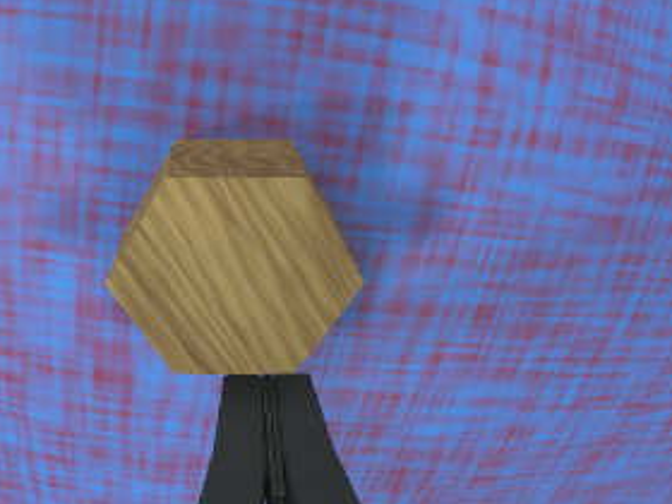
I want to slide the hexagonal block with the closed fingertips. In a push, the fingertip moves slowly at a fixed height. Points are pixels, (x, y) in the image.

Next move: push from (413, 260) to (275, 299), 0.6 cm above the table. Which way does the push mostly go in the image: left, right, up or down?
left

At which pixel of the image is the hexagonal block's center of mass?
(234, 255)

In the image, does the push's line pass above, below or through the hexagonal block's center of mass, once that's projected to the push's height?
Below it

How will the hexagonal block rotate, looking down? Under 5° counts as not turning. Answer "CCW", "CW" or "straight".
CW
